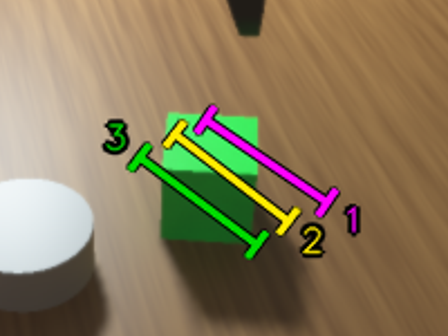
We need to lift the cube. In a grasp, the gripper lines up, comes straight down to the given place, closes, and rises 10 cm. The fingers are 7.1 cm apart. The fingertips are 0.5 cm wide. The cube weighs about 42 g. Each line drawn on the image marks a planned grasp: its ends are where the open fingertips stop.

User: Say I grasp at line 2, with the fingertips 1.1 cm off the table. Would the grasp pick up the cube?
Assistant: No.
